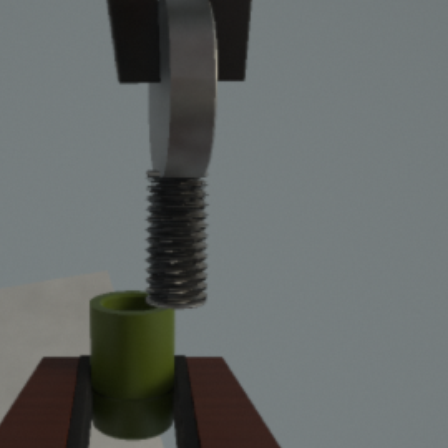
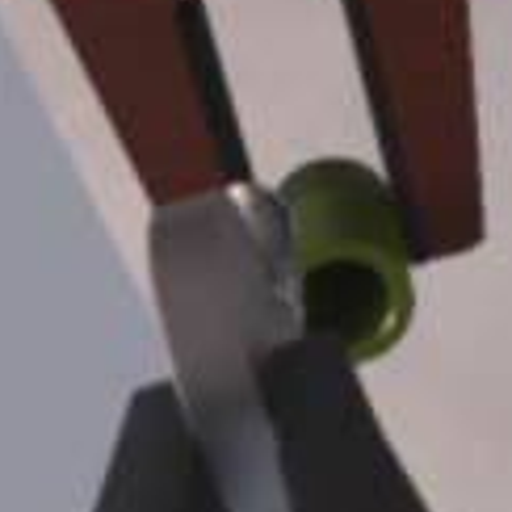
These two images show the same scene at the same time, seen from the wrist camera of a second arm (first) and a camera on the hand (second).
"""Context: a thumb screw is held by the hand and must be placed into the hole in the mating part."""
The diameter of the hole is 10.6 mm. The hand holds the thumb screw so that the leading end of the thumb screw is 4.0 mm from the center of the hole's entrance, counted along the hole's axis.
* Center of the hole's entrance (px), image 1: [132, 301]
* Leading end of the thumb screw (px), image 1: [176, 302]
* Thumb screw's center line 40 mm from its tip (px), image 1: [177, 46]
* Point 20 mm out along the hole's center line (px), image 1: [131, 190]
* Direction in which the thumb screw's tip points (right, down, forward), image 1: [0.00, 0.96, 0.29]
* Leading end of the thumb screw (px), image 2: [247, 223]
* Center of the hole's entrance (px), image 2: [343, 304]
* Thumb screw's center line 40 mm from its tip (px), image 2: [258, 450]
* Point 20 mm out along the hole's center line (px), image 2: [355, 399]
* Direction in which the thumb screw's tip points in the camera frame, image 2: [0.01, -0.53, 0.85]
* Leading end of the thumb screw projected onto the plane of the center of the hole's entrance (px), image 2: [247, 207]
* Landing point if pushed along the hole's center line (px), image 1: [176, 326]

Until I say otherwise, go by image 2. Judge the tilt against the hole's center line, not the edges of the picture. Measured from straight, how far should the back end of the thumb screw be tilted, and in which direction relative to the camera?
3°, toward the camera

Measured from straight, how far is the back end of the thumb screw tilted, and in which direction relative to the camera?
3°, away from the camera

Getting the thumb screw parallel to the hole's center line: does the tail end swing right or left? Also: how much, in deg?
Left, 1°

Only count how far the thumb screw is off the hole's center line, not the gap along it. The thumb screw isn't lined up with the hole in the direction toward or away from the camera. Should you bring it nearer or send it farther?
Farther

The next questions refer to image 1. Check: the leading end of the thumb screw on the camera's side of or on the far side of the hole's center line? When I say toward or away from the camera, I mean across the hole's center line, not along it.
Camera's side

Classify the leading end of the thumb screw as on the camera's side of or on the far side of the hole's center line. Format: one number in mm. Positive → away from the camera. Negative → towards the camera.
-13.8
